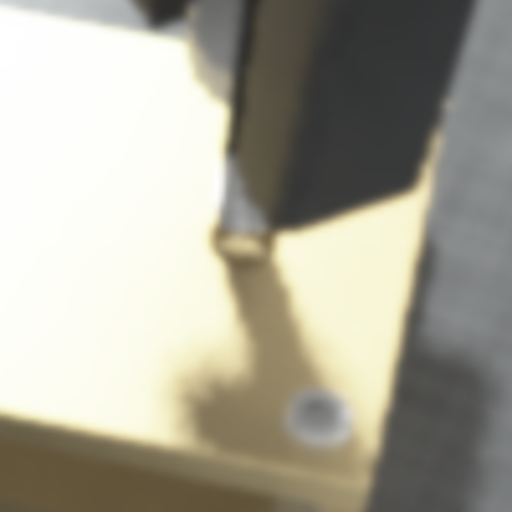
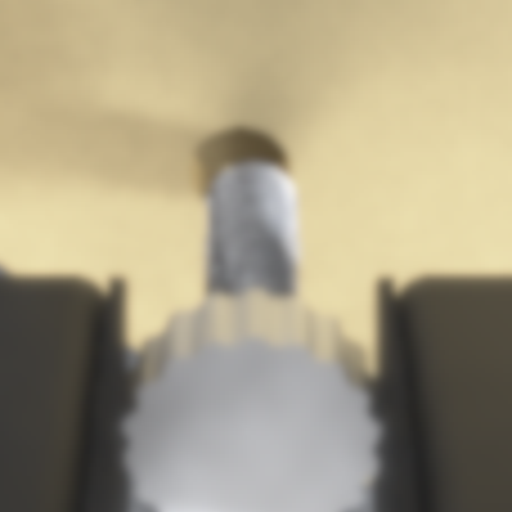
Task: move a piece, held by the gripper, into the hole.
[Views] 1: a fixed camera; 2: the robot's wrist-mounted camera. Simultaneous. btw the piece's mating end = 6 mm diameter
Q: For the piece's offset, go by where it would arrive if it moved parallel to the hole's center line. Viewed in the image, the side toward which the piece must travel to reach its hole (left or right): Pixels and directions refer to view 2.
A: Left

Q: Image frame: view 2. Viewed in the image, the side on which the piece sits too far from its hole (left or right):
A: Right

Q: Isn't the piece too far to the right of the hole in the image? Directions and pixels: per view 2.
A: Yes
